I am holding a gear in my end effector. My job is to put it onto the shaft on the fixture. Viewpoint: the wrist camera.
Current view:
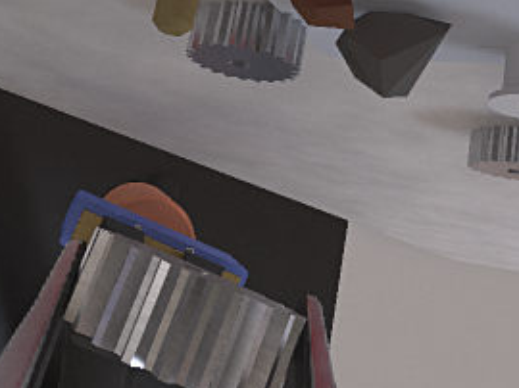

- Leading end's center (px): (199, 271)
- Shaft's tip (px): (170, 31)
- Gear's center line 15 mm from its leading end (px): (166, 354)
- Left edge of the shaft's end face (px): (157, 28)
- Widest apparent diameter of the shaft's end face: 26 px
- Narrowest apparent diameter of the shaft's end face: 8 px
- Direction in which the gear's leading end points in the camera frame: [0.39, -0.90, 0.19]
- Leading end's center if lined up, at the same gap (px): (119, 253)
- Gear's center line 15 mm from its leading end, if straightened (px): (181, 359)
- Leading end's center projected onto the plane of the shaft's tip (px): (242, 57)
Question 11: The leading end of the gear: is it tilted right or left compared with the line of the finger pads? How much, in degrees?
Right, 10.0°
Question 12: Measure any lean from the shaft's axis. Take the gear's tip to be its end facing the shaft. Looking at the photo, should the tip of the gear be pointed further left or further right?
It should be pointed further left.
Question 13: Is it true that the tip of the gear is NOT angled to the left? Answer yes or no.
yes
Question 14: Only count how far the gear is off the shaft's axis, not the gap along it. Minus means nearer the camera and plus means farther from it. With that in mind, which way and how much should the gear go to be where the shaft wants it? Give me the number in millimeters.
-6.4 mm
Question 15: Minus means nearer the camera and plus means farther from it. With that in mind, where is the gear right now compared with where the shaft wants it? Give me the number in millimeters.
+6.4 mm
